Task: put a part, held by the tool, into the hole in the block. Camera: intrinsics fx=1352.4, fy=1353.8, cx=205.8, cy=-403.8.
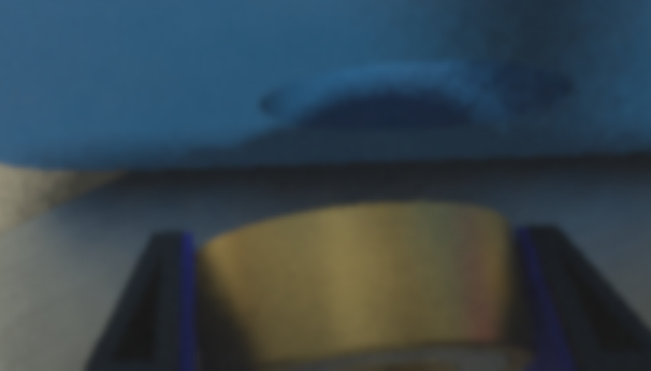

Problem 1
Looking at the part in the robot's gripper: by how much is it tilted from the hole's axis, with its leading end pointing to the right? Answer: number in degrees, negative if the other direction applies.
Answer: -4
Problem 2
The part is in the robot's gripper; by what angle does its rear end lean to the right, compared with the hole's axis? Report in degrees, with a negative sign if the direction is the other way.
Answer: +4
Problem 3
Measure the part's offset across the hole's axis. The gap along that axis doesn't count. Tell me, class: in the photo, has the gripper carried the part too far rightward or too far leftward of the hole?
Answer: It has carried it too far leftward.
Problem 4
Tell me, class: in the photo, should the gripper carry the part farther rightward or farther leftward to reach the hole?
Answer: It should carry it farther rightward.
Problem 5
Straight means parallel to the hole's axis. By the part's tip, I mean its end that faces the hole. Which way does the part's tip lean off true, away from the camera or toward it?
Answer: Away
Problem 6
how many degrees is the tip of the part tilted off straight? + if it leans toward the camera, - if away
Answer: -5°
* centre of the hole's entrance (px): [414, 99]
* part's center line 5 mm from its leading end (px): [359, 309]
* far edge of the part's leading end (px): [357, 278]
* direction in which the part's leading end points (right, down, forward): [-0.08, -0.79, 0.61]
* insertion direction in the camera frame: [-0.03, -0.84, 0.54]
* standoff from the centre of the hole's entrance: 12.2 mm
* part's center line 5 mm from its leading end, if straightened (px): [355, 310]
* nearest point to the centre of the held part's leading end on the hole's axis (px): [430, 243]
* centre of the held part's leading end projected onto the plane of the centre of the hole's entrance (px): [339, 102]
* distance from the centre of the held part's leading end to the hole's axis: 7.0 mm
